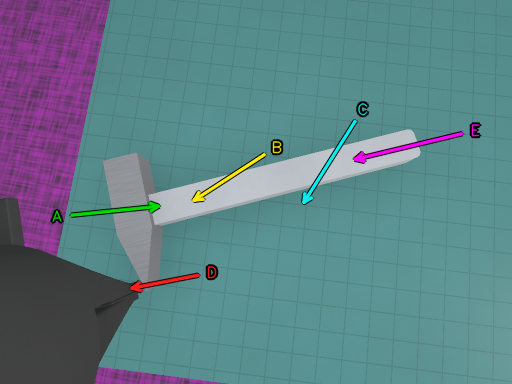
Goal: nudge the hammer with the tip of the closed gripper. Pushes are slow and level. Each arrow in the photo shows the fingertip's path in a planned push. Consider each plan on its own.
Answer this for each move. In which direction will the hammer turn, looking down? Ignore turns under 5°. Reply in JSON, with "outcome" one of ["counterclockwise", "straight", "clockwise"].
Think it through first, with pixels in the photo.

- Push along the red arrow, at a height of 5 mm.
Center of mass: (155, 206)
Path: (198, 275) to (132, 288)
Looking along the push, its line passes 55 mm left of the center of mass.
Pushing on the left turns it clockwise.
Answer: {"outcome": "clockwise"}

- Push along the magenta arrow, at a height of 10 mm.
Center of mass: (155, 206)
Path: (461, 133) to (355, 159)
The line of the push goes through the center of mass.
That leaves almost no lever to turn it.
Answer: {"outcome": "straight"}

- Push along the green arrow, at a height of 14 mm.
Center of mass: (155, 206)
Path: (71, 215) to (158, 206)
Looking along the push, its line passes 1 mm right of the center of mass.
That leaves almost no lever to turn it.
Answer: {"outcome": "straight"}
